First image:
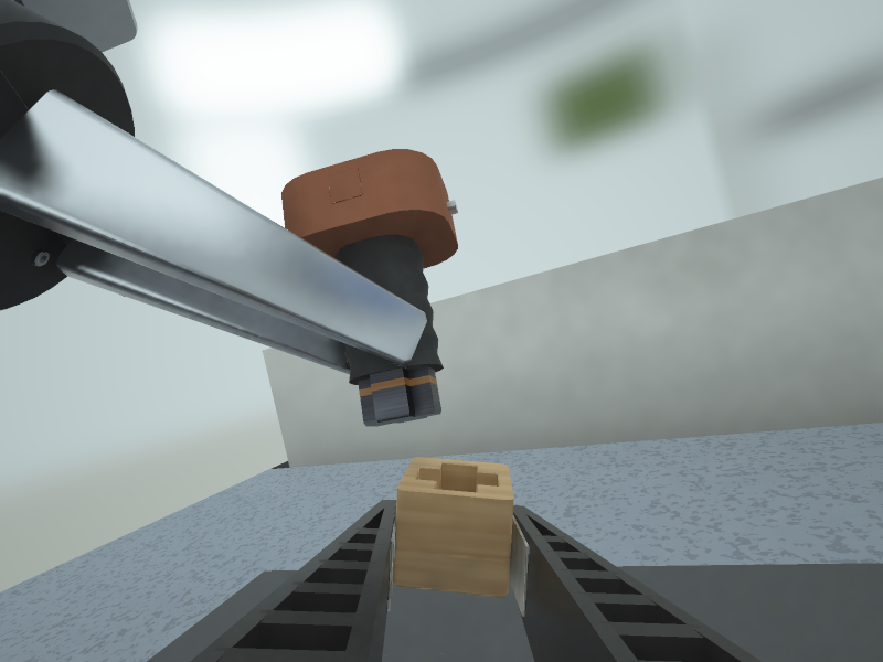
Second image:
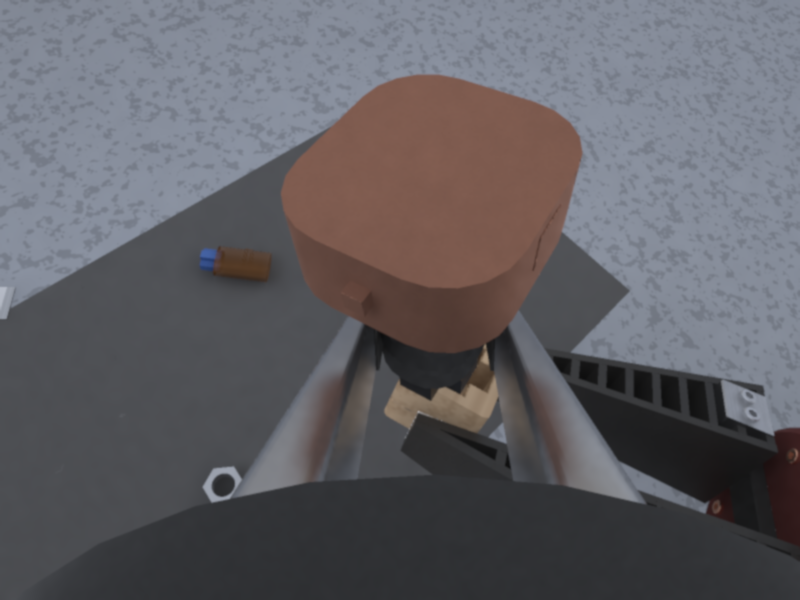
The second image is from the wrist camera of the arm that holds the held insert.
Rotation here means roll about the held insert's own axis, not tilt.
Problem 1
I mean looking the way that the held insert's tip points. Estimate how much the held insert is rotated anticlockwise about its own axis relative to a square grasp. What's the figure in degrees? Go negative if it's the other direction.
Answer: -29.5
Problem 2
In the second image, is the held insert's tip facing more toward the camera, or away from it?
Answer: away
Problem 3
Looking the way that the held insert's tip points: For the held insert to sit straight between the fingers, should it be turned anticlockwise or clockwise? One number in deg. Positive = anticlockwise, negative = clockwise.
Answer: 29.5
